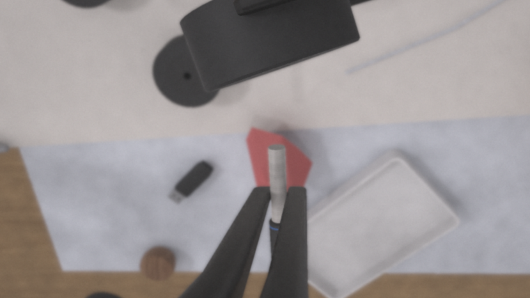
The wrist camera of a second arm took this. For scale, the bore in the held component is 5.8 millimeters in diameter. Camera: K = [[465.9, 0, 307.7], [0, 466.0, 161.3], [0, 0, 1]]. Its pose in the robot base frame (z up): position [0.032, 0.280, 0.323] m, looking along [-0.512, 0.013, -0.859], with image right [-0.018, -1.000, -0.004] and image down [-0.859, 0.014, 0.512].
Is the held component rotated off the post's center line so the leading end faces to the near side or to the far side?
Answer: near side
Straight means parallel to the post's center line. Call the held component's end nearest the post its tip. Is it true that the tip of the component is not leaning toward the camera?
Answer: No
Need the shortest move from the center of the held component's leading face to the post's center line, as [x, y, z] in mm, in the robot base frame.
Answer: [1.3, 2.4, 8.5]
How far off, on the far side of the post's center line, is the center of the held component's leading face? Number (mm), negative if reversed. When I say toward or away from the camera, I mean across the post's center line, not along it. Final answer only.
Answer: 8.4
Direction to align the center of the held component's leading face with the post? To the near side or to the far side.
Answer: near side
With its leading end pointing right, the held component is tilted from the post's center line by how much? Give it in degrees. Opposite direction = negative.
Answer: 17
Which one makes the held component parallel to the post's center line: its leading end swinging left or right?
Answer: left
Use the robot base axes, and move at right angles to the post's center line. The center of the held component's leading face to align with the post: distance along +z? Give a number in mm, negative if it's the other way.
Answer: 8.5
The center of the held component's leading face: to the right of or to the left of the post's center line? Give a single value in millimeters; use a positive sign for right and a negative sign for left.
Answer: 3.1
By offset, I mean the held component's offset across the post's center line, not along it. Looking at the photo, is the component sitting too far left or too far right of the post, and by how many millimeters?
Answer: Too far right, 3.1 mm
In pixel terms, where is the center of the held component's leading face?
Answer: (283, 67)
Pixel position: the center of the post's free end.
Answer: (276, 147)
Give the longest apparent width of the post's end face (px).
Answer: 17
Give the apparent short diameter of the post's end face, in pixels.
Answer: 6
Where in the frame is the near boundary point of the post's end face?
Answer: (276, 150)
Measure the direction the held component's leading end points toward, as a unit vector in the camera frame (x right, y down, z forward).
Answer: [0.32, 0.93, 0.19]
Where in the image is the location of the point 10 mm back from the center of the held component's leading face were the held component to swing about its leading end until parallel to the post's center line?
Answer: (282, 33)
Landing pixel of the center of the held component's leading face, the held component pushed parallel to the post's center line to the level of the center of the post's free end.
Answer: (286, 137)
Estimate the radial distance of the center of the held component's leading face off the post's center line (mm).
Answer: 9.0
